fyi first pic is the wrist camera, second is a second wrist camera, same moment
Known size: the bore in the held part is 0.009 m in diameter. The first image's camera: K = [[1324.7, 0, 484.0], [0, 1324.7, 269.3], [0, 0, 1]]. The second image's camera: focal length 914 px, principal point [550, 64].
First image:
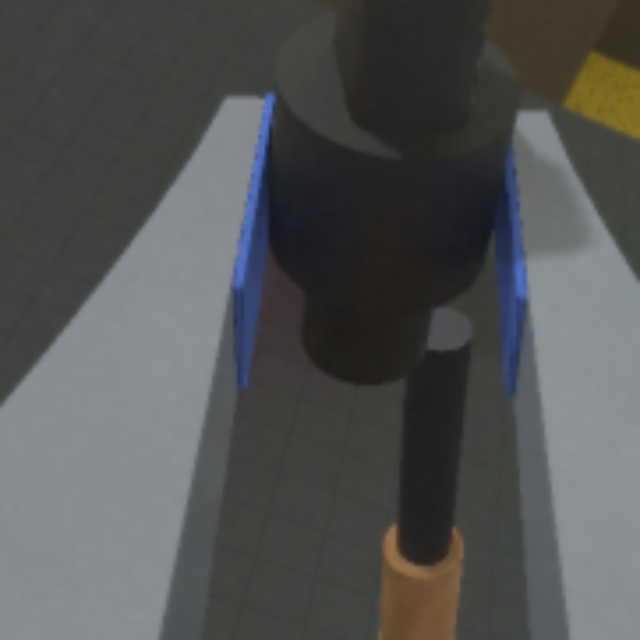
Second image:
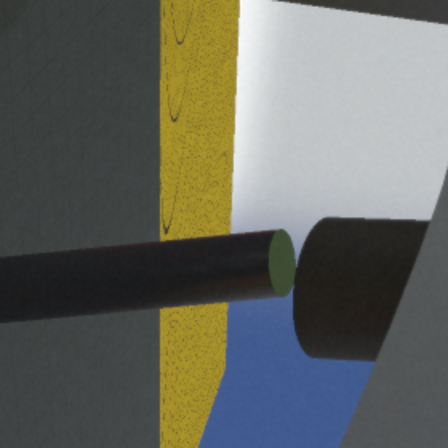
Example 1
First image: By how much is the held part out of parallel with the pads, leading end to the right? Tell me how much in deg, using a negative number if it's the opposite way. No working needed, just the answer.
-4
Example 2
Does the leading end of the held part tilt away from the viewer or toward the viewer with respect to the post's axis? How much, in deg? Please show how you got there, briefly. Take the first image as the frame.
Leading end at [364, 338]
30 mm back along its center line: [391, 141]
If it were straight, that would be at [370, 120]
The difference has a component of 17.6 px toward the viewer
At about 5.51 px/mm, that's 17.6 / 5.51 = 3.2 mm
Its tail end leans asin(3.2 / 30) = 6° that way, so its leading end points away from the viewer
=> away, 6 degrees
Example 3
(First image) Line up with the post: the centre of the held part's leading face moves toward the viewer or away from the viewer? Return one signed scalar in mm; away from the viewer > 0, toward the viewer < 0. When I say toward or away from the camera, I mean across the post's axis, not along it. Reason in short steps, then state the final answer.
The first image: leading end at [364, 338], post at [440, 328]
The second image: leading end at [320, 286], post at [282, 262]
Let g be the gap along the axis, d the offset away from the first image's camera, and s the offset to the right in the first image
s ≈ -9.3 mm
In the first image it looks -1.8 mm out along the axis: 0.74 g + 0.67 d + 0.02 s = -1.8
In the second image it looks 2.8 mm across the axis (down is positive): -0.66 d + 0.76 s = 2.8
Solving: g = 11.4 mm, d = -15.0 mm
=> +15.0
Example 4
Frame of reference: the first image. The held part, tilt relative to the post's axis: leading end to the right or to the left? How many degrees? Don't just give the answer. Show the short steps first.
Leading end at [364, 338]
30 mm back along its center line: [391, 141]
If it were straight, that would be at [370, 120]
The difference has a component of 22.4 px to the right
At about 9.95 px/mm, that's 22.4 / 9.95 = 2.3 mm
Its tail end leans asin(2.3 / 30) = 4° that way, so its leading end points to the left
=> left, 4 degrees
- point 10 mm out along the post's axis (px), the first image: [445, 269]
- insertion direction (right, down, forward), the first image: [-0.08, 0.77, 0.63]
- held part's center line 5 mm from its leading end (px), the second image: [365, 288]
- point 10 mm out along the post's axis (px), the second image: [359, 255]
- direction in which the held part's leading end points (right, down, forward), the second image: [-0.99, -0.01, 0.15]
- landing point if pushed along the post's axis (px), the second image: [218, 295]
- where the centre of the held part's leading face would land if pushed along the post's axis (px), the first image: [362, 407]
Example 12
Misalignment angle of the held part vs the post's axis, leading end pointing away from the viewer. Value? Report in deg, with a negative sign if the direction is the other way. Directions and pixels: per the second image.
+2
